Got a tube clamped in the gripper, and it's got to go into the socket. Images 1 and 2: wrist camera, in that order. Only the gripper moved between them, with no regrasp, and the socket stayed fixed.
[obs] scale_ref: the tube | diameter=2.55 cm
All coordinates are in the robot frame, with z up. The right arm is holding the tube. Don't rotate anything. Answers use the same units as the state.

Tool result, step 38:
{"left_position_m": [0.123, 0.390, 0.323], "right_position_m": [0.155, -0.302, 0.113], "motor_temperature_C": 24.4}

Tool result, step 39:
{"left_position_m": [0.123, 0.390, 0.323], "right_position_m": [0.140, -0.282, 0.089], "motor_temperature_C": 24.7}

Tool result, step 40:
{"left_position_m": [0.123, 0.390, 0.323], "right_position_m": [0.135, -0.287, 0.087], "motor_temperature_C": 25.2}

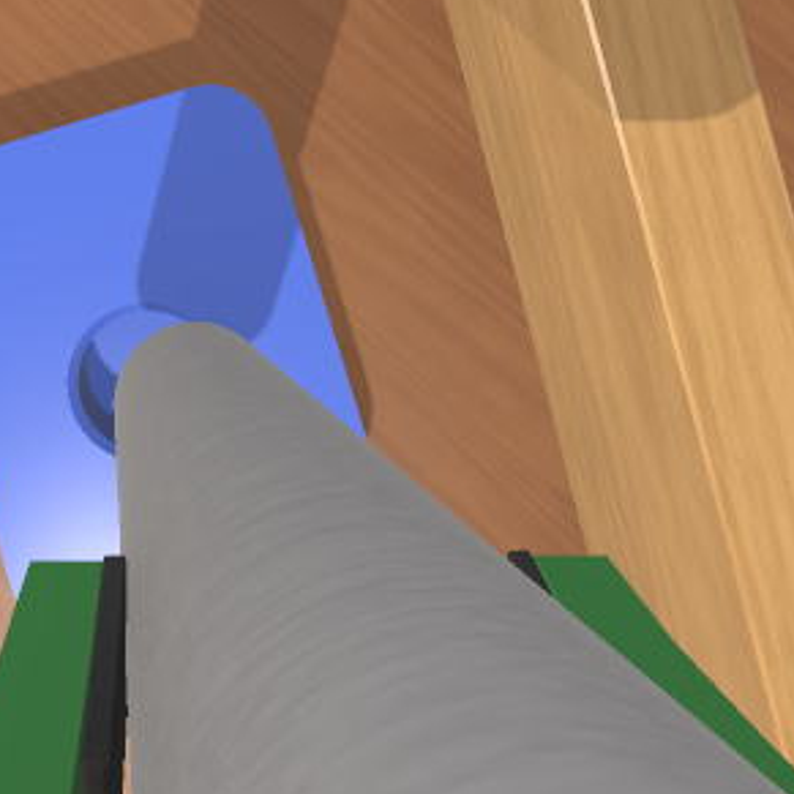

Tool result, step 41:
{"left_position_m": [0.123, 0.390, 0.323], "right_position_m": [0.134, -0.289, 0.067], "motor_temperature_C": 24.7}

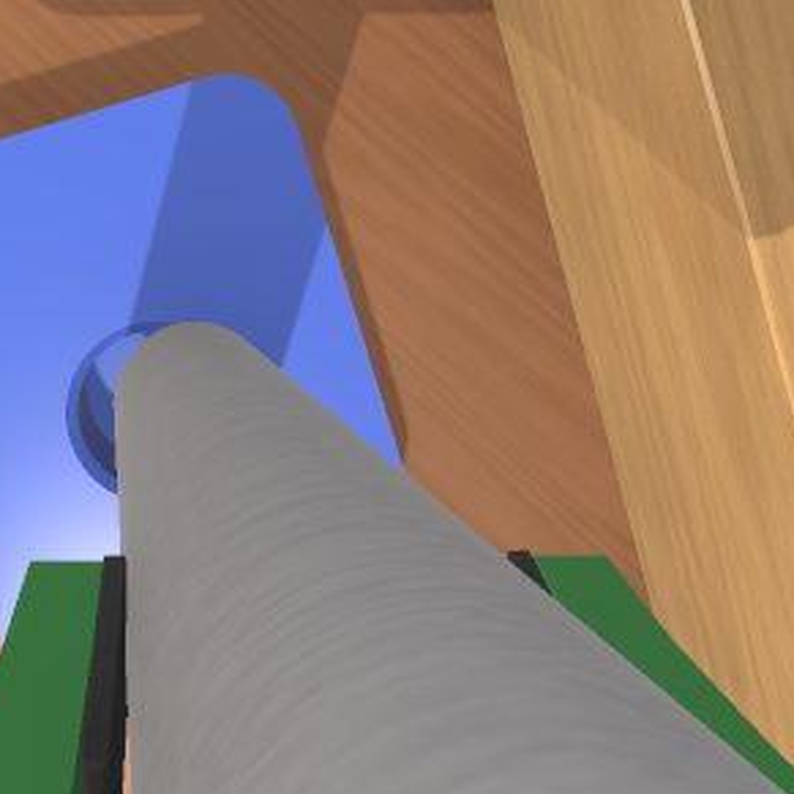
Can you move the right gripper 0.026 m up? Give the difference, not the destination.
[0.000, 0.000, 0.026]
